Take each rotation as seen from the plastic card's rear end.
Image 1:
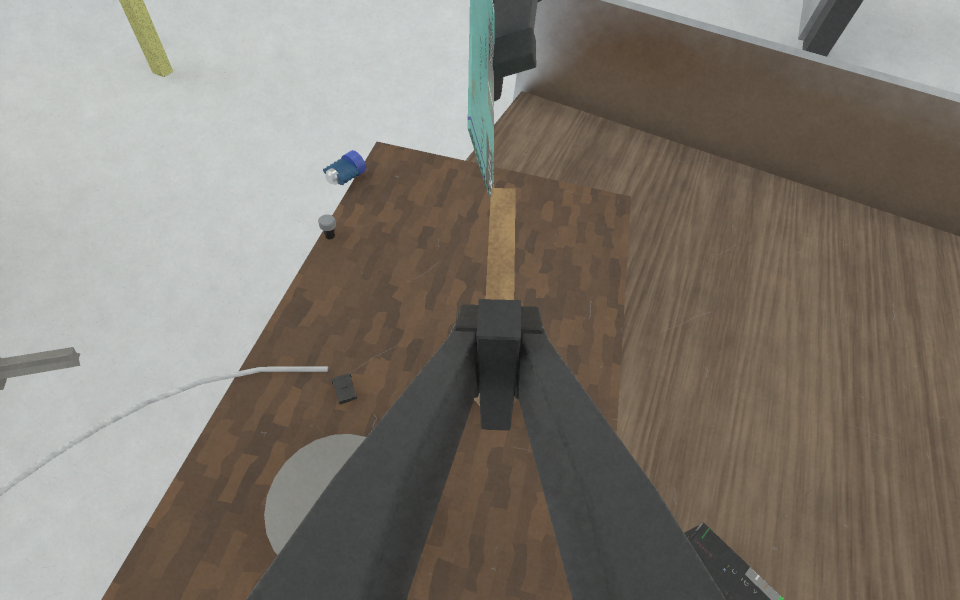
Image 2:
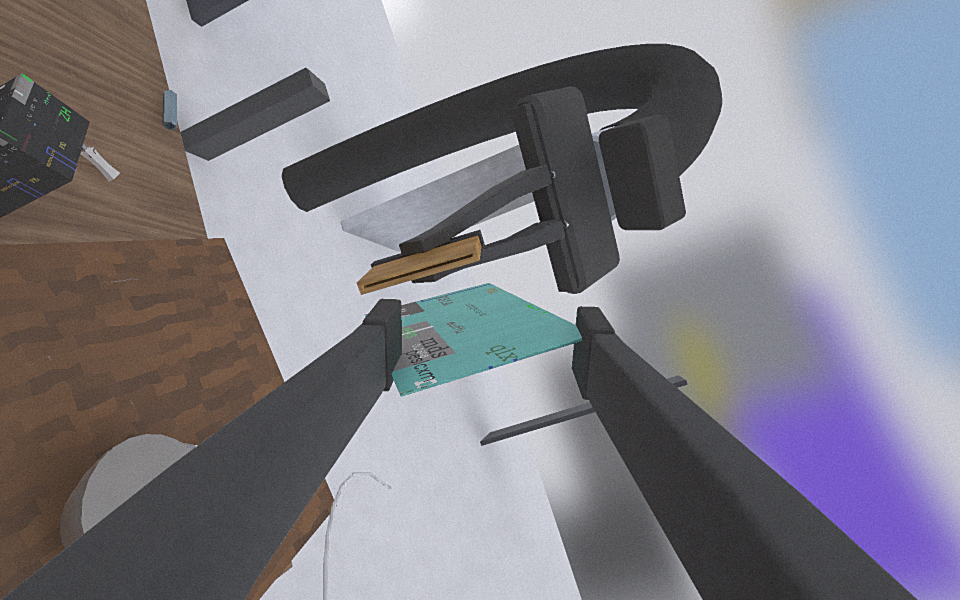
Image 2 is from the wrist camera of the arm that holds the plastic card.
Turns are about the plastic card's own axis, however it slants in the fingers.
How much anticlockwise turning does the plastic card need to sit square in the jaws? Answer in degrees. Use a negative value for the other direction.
-13
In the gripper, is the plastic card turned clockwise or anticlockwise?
anticlockwise
